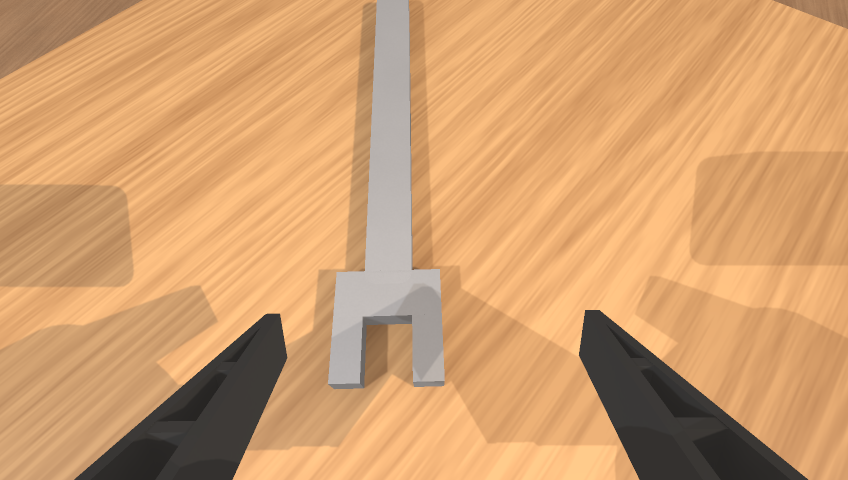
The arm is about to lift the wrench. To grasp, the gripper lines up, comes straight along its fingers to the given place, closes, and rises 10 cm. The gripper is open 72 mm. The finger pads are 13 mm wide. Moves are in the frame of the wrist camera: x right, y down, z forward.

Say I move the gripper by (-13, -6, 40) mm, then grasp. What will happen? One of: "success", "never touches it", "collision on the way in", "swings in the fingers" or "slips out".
slips out
